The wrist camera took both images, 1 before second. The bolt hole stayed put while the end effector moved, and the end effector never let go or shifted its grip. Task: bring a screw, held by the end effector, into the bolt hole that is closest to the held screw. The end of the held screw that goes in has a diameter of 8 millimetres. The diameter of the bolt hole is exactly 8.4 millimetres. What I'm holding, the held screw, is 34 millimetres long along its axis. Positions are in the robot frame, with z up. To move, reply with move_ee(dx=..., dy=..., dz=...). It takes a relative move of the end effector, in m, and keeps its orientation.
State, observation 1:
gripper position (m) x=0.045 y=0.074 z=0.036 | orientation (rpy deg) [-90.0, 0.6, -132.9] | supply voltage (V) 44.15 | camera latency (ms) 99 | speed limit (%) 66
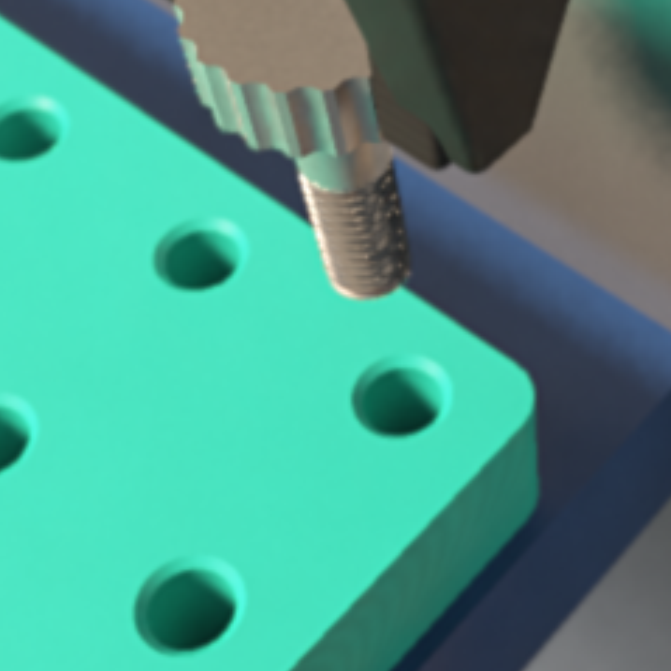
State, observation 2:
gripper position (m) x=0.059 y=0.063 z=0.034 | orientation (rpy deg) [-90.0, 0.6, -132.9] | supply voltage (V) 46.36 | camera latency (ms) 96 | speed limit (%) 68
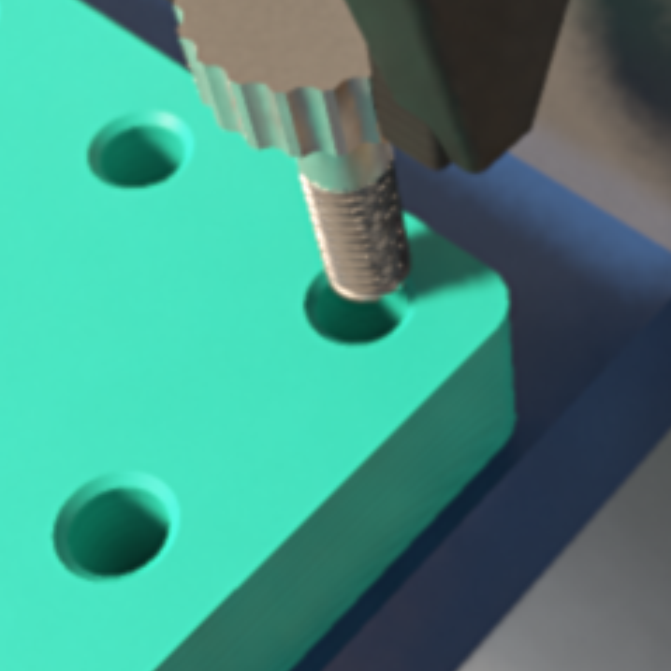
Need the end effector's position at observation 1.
x=0.045 y=0.074 z=0.036
